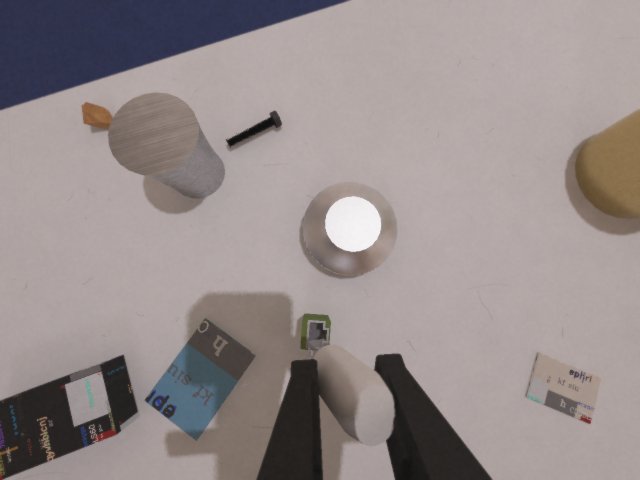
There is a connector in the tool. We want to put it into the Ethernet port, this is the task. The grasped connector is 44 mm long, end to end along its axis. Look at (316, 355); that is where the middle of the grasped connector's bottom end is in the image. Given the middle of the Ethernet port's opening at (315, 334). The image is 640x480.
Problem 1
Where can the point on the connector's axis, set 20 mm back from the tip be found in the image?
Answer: (335, 374)
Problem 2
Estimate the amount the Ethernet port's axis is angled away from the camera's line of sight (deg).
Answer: 12
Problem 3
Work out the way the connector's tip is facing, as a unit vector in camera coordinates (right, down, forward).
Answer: [-0.32, 0.11, 0.94]
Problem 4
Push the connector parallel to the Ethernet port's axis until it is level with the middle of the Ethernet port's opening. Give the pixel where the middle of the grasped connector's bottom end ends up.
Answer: (315, 334)
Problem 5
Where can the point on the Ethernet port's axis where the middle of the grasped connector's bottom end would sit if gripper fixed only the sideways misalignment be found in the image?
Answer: (316, 354)
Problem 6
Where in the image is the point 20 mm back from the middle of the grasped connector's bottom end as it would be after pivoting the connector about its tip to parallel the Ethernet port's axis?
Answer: (316, 374)
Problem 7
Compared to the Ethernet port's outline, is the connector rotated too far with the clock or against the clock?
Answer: against
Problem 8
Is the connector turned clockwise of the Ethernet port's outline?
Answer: No.
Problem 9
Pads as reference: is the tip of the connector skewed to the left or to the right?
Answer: left
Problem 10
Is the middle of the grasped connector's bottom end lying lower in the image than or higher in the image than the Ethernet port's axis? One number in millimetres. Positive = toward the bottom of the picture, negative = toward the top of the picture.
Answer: 0.1
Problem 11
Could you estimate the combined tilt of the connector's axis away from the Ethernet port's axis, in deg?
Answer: 17
